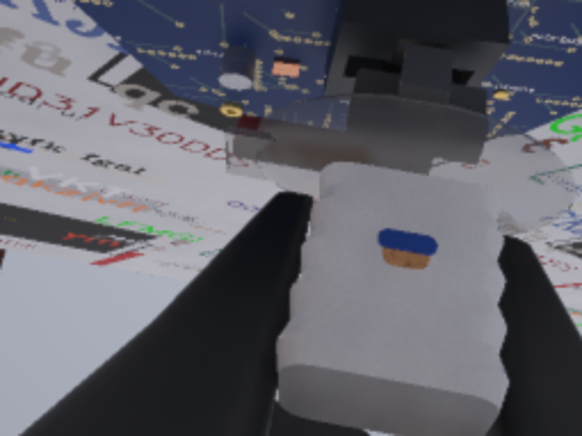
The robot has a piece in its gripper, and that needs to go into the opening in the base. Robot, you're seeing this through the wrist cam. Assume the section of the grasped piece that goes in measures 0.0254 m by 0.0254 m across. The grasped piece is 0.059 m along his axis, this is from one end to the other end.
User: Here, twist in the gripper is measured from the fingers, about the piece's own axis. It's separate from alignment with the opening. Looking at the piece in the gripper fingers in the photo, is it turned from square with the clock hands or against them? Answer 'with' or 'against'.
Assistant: against

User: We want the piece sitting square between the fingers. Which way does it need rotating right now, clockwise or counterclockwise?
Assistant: It needs rotating clockwise, by 7°.

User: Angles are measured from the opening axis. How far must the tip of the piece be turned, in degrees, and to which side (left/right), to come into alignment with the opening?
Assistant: 4 degrees, left

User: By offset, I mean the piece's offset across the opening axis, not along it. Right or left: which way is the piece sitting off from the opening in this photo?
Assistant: right

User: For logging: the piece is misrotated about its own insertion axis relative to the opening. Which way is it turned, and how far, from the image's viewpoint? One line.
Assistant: counterclockwise 6 degrees

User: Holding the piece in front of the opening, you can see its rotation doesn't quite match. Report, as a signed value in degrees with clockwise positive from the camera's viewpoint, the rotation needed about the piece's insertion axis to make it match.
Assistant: +6 degrees

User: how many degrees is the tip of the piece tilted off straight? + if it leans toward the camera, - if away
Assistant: -21°

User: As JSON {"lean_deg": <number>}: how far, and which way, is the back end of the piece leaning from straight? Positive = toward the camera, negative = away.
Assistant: {"lean_deg": 21}
